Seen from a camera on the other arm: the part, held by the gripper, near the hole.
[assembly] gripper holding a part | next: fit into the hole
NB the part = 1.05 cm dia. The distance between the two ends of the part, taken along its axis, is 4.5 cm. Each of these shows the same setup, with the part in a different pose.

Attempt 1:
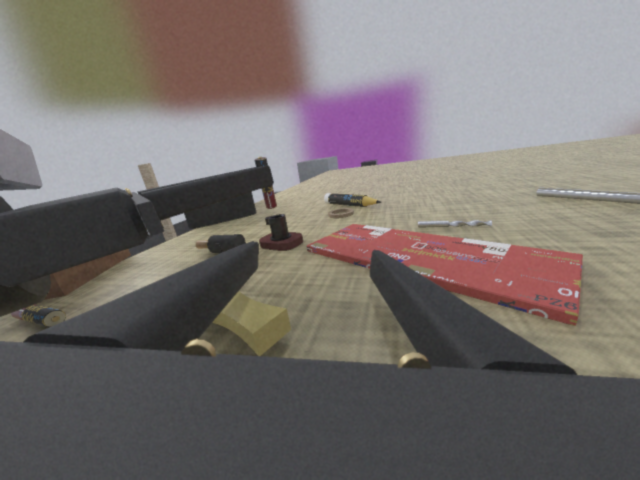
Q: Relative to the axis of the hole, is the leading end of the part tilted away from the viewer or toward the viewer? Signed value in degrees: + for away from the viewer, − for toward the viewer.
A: 10.8
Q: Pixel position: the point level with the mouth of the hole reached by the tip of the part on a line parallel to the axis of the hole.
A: [273, 216]
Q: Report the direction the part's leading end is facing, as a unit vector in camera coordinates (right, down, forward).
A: [0.11, 0.86, 0.50]

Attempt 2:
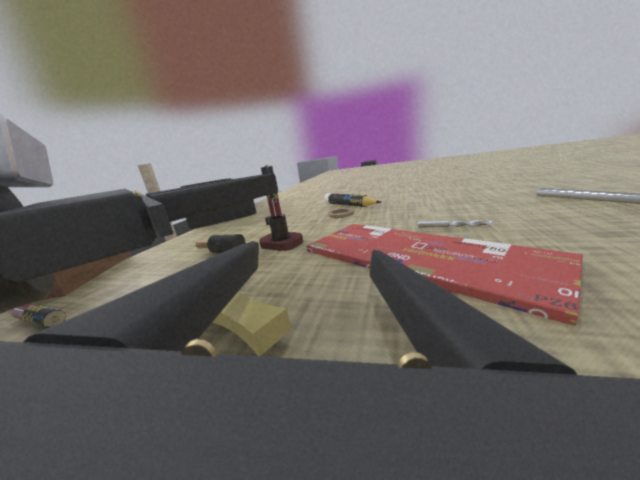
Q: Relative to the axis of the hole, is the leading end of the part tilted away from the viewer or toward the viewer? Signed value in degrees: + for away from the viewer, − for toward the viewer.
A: 0.0
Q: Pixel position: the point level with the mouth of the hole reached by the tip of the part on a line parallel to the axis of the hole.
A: [276, 216]
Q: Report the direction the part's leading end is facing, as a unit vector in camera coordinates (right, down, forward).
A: [0.14, 0.93, 0.33]

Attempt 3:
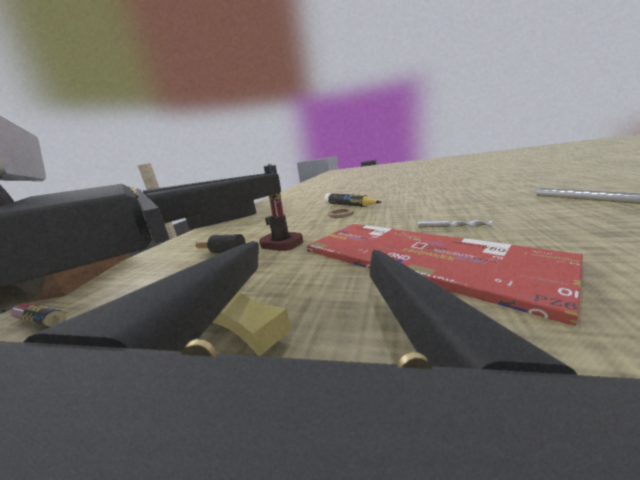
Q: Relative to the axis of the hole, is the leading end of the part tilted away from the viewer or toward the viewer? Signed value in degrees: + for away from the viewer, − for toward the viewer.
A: 1.6
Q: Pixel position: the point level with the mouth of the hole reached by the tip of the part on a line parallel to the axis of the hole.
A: [278, 217]
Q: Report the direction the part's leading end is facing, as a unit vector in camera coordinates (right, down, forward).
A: [0.10, 0.93, 0.35]

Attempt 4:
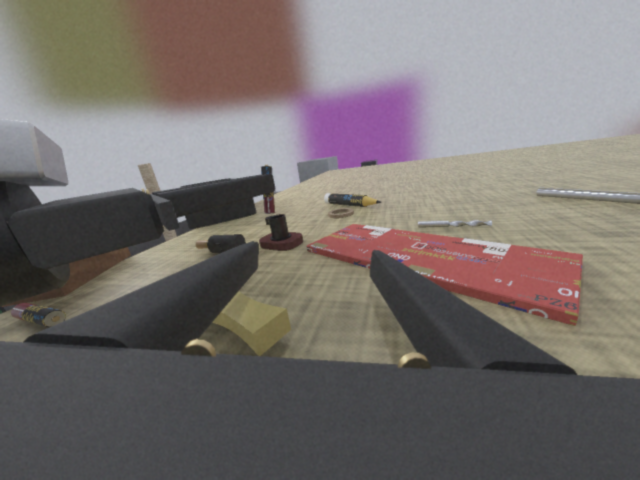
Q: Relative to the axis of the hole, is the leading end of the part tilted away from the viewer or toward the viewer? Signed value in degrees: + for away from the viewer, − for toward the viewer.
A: -6.7
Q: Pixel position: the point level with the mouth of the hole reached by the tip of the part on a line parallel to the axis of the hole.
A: [270, 214]
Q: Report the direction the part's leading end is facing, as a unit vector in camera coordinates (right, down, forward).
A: [0.03, 0.98, 0.20]
